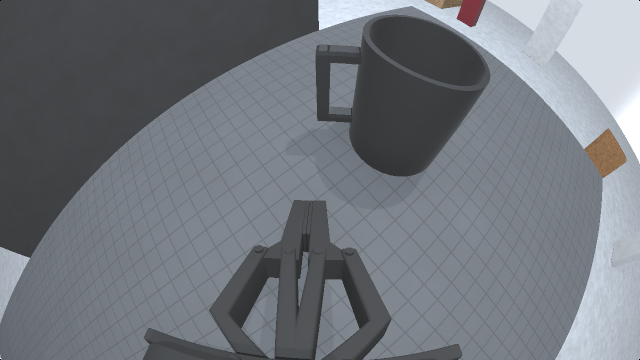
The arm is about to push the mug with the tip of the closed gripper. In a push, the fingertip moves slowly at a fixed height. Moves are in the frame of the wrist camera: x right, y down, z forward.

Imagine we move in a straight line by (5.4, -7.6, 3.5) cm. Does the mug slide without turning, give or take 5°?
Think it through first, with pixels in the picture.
The push goes from (309, 209) to (373, 117).
In the picture, it goes mostly up.
The center of mass is at (400, 103). Projected to the push's height, it's at (390, 127).
The push's line passes left of the center of mass.
Pushing up, left of the center of mass, turns it clockwise.
Answer: No
